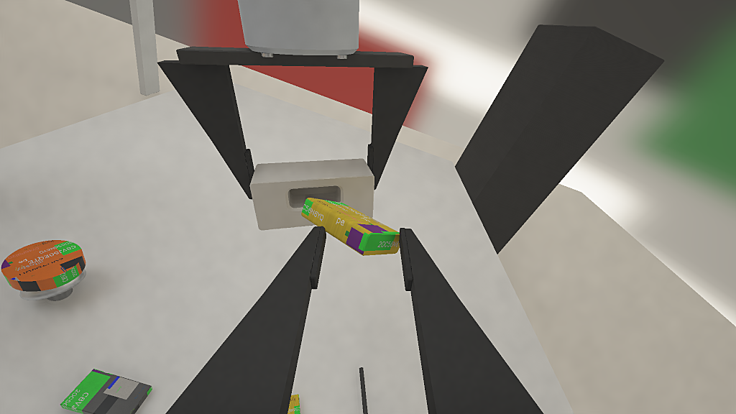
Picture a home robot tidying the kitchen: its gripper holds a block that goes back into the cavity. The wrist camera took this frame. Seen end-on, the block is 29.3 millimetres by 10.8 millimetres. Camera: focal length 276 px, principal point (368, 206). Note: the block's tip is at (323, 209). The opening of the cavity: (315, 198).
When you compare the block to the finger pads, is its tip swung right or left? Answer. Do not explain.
Left
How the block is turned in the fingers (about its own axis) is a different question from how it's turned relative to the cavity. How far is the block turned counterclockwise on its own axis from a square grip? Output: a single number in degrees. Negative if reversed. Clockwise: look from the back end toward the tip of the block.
-27
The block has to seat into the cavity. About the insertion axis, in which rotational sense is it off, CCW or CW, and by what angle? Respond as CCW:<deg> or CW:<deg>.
CW:28
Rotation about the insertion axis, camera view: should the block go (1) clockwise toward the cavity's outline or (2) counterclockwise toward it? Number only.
2
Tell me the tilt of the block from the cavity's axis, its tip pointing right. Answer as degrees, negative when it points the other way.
-33
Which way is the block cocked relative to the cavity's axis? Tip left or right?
Left
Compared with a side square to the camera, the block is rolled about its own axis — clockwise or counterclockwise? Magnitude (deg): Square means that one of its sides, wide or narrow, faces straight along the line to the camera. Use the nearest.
Counterclockwise, 17°
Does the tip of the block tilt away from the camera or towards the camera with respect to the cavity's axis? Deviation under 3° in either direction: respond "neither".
neither
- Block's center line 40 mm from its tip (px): (376, 239)
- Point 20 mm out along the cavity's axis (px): (317, 215)
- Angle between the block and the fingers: 46°
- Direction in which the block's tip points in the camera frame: [-0.72, -0.36, 0.60]
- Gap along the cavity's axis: 1.79 cm
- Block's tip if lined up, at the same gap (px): (317, 213)
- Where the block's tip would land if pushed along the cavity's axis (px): (321, 194)
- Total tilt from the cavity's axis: 33°
